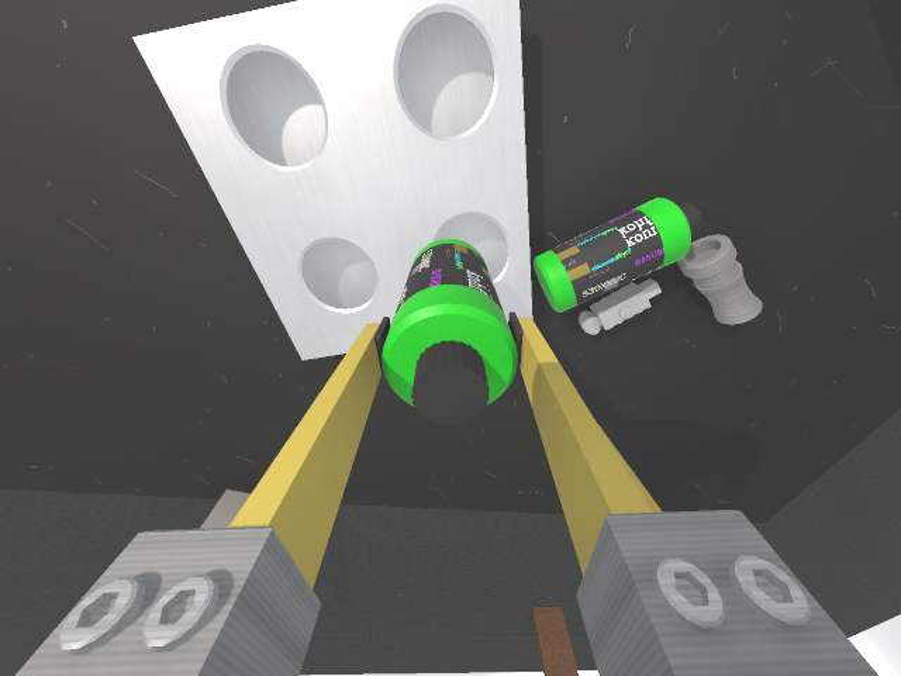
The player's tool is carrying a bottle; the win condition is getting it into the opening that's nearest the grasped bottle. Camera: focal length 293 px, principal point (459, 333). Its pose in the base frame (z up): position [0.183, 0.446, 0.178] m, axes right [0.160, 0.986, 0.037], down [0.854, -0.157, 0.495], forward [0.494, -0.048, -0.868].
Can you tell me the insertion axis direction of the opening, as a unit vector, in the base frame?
[0.00, 0.00, -1.00]
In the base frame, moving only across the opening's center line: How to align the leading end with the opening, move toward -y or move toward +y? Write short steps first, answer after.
Move to the right ≈ 14.3 mm, along [0.02, 1.00, 0.00]
Move away from the viewer ≈ -1.7 mm, along [1.00, -0.02, 0.00]
y: 14.3 × 1.0 + -1.7 × -0.02 = 14.3 mm
Answer: +y
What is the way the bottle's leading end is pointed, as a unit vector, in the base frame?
[-0.01, 0.01, -1.00]
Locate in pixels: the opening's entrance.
(471, 254)
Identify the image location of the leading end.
(449, 276)
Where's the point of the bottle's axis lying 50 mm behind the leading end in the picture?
(449, 319)
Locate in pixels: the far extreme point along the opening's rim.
(475, 289)
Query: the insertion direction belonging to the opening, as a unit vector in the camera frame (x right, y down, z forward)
[-0.04, -0.50, 0.87]
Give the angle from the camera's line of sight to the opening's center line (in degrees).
15°
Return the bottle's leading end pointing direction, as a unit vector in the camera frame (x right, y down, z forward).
[-0.03, -0.50, 0.86]
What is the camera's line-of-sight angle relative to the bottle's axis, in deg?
19°
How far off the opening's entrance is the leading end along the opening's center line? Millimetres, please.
Unclear from this far: roughly 14 to 34 mm. A closer look would settle it.
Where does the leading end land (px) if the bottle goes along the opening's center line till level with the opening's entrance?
(449, 260)
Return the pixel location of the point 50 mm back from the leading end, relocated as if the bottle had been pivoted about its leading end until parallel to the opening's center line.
(450, 318)
